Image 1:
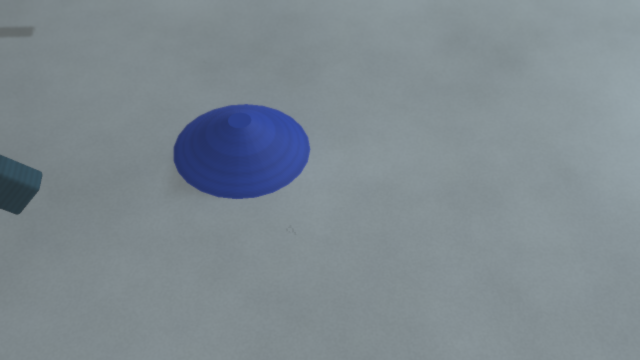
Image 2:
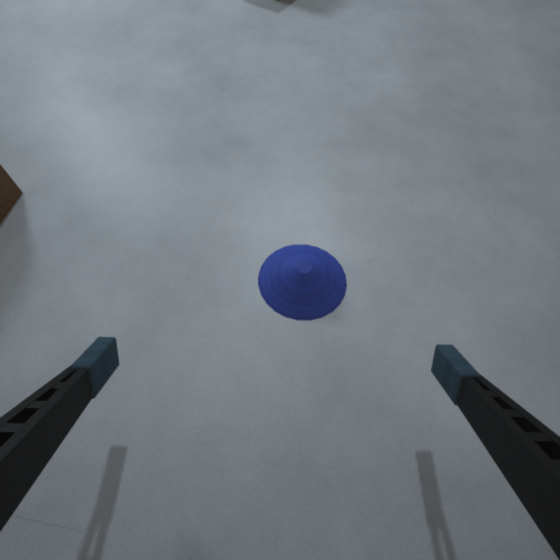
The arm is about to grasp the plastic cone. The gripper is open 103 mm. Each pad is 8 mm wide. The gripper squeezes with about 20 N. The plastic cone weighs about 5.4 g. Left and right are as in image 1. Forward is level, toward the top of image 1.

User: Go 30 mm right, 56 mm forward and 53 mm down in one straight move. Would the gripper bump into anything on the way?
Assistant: Yes
